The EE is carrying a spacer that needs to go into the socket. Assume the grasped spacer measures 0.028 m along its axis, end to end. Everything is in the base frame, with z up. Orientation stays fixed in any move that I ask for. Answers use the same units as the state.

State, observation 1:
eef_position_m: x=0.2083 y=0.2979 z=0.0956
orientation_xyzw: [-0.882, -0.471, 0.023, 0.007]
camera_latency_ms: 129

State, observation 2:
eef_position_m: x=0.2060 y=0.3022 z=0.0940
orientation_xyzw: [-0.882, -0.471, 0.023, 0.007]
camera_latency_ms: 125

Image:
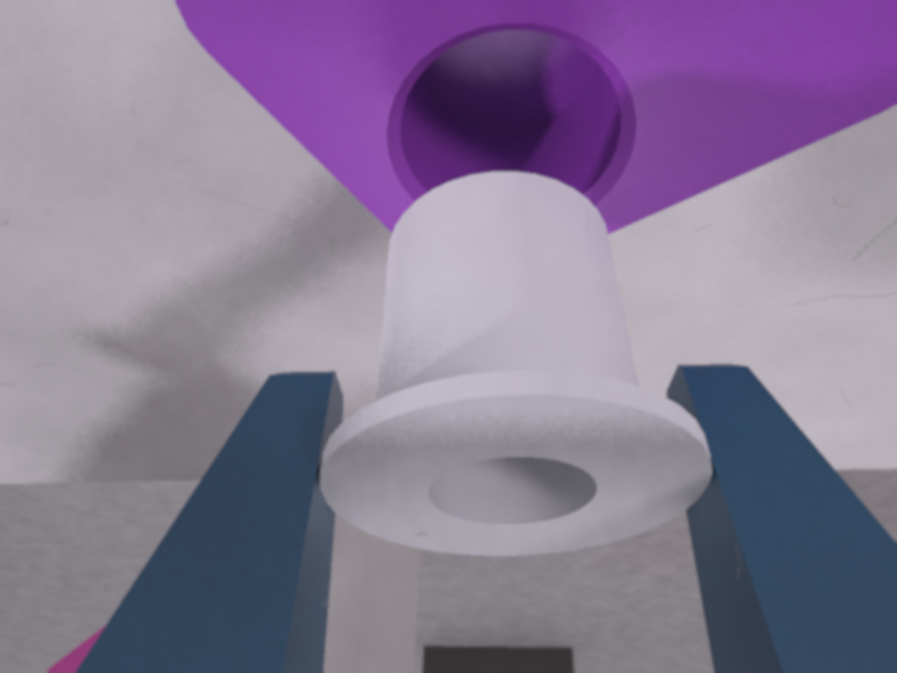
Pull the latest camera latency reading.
125 ms
